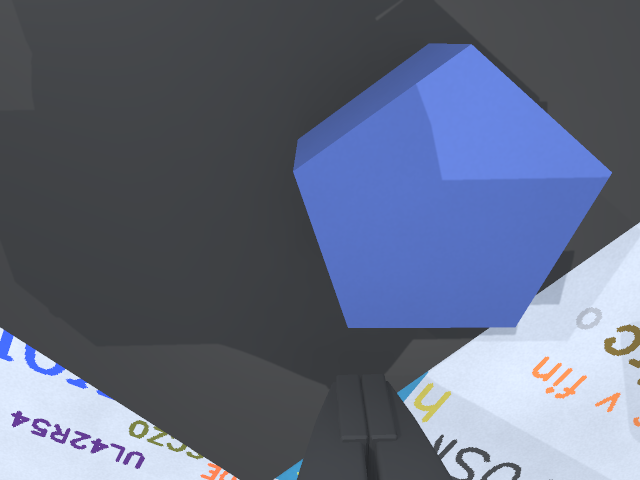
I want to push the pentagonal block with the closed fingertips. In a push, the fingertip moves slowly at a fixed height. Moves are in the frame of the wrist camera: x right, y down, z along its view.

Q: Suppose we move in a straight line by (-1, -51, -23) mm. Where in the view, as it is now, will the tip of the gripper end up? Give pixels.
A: (367, 189)

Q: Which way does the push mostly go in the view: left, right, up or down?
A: up

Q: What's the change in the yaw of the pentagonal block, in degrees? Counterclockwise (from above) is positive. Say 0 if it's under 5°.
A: -26
